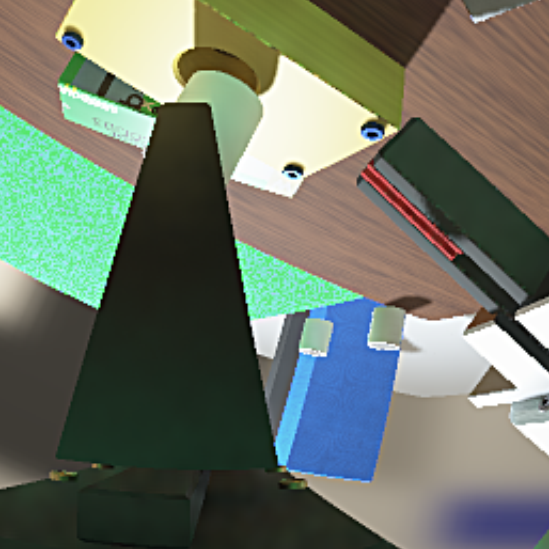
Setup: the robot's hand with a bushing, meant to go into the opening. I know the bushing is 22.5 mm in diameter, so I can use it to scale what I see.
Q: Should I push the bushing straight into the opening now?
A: Not yet. Swing the bushing's rear end 9 degrees to the right and 3 degrees toward the viewer, pivoting on its leading end. Shift the bushing 0.0047 m to the left and 0.0012 m toward the viewer. Then slide it straight in.
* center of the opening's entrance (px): (215, 78)
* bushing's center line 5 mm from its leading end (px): (218, 112)
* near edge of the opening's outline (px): (224, 53)
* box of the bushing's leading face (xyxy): [189, 70, 263, 124]
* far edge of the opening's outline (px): (207, 100)
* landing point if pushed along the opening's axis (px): (230, 86)
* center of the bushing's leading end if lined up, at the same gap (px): (210, 90)
